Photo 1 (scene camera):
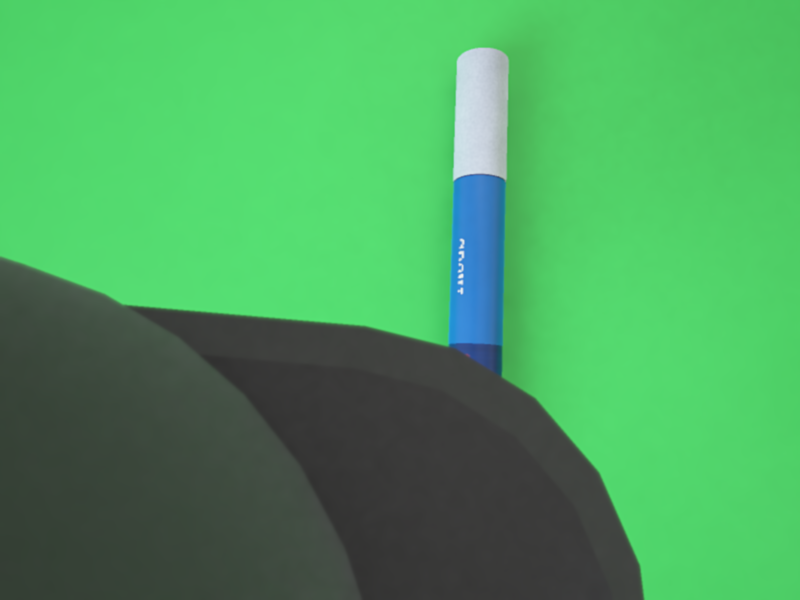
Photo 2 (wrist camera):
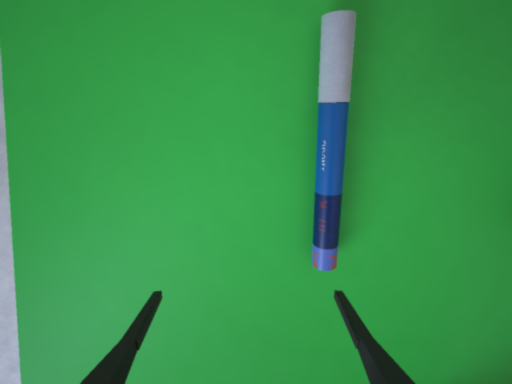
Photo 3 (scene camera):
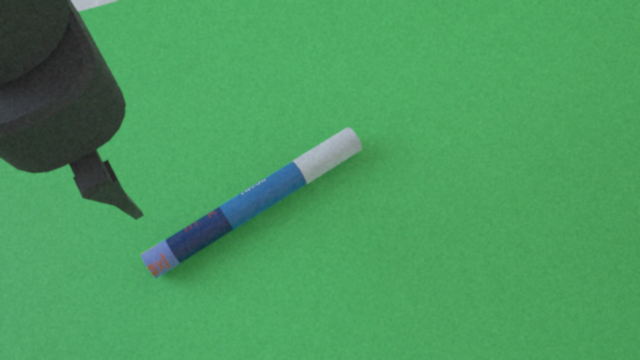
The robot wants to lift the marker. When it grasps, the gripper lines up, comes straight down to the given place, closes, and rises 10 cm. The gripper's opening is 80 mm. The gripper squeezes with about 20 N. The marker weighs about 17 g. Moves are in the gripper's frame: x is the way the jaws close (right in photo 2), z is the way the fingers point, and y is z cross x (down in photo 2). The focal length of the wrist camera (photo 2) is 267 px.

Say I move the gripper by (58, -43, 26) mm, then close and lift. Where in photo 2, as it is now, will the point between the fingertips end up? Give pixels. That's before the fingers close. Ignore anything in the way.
(363, 189)

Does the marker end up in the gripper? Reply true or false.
false

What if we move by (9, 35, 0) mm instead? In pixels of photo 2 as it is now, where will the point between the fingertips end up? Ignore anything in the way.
(266, 350)

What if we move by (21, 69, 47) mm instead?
(278, 329)

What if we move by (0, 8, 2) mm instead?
(248, 304)

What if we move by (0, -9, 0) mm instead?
(248, 277)

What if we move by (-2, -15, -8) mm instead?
(243, 276)

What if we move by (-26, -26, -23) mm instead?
(174, 278)
